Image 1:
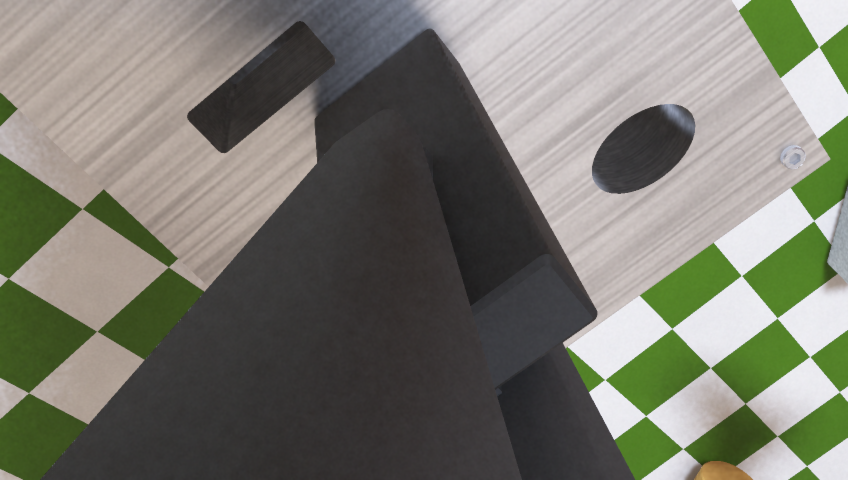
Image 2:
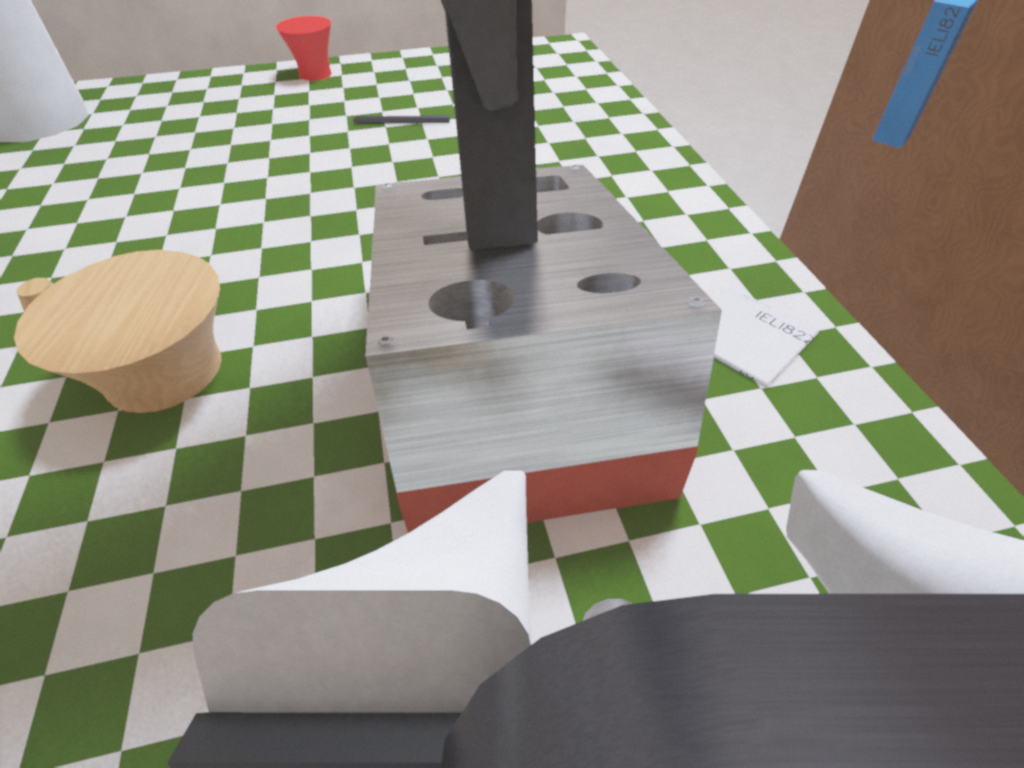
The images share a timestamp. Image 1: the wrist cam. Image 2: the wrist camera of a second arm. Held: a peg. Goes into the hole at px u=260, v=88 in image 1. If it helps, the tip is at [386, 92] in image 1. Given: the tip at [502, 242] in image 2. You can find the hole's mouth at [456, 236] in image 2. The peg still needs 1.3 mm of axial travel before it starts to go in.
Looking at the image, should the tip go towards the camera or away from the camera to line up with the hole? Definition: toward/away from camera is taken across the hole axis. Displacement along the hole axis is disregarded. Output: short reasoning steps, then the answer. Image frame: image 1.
Image 1: tip at [386, 92], hole at [260, 88]
Image 2: tip at [502, 242], hole at [456, 236]
Let g be the gap along the axis, d the offset away from image 1's camera, and s the offset to the right in image 1
s ≈ 20.5 mm
In image 1 it looks -1.3 mm out along the axis: 0.3 g + 0.93 d - 0.19 s = -1.3
In image 2 it looks -3.6 mm out along the axis: 0.93 g - 0.32 d - 0.19 s = -3.6
Solving: g = 1.1 mm, d = 2.4 mm
=> towards
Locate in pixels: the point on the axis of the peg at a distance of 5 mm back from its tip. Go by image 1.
[389, 102]
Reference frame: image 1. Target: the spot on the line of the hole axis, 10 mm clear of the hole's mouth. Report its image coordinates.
[259, 108]
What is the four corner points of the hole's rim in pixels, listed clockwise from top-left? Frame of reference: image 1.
[184, 115], [300, 18], [338, 61], [223, 155]
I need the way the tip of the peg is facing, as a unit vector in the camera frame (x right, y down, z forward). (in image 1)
[-0.12, -0.43, 0.89]
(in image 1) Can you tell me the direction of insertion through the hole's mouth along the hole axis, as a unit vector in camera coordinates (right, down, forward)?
[-0.13, -0.44, 0.89]
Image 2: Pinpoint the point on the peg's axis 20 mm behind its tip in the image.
[499, 187]
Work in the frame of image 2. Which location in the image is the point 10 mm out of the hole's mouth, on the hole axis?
[453, 211]
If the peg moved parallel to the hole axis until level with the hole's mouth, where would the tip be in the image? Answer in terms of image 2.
[502, 246]
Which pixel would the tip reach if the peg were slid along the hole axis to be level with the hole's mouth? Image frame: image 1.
[386, 90]
